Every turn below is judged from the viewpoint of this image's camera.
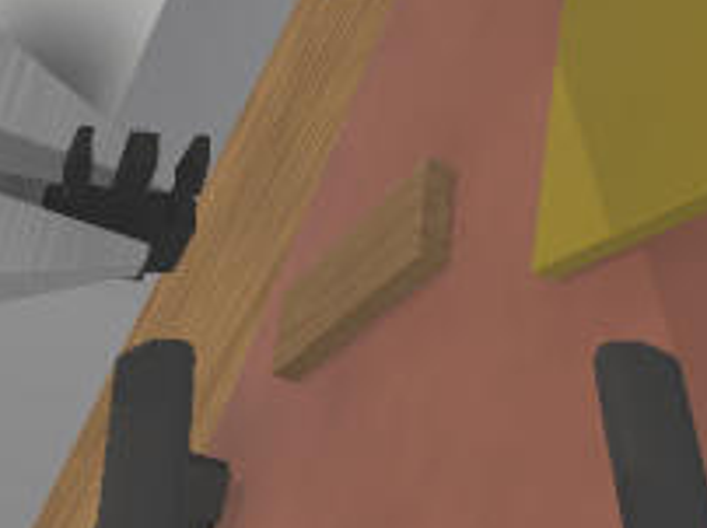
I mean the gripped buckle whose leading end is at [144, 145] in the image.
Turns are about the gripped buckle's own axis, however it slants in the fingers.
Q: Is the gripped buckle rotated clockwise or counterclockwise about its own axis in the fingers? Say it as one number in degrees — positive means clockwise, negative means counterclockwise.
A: -12
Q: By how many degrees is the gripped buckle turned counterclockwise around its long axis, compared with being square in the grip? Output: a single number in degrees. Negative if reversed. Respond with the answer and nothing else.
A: 12
